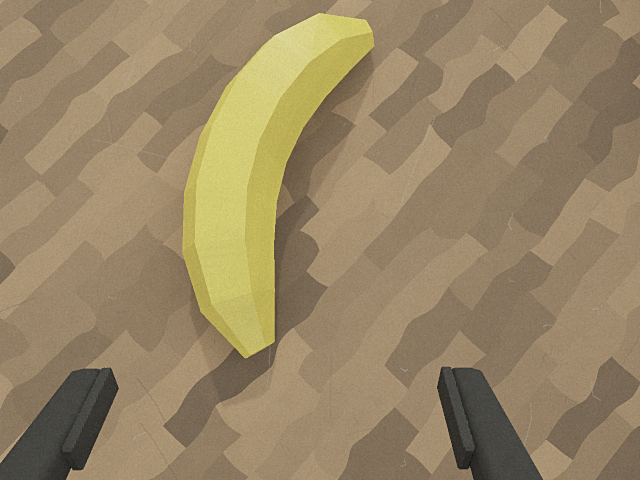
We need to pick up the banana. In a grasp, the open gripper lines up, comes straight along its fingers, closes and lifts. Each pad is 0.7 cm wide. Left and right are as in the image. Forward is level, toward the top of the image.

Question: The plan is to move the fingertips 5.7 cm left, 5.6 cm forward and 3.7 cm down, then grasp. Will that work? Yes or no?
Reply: No

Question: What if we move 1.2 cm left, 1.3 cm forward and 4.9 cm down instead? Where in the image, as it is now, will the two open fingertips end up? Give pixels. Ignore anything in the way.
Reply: (146, 322) and (363, 321)

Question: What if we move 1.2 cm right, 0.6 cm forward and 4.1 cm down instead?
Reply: (212, 346) and (443, 345)

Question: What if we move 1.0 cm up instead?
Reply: (95, 381) and (450, 380)

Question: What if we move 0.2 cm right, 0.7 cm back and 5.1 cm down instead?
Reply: (187, 384) and (407, 384)

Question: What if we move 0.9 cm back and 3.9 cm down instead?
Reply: (168, 396) and (408, 395)

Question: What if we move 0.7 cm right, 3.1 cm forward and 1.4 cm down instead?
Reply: (174, 252) and (445, 251)
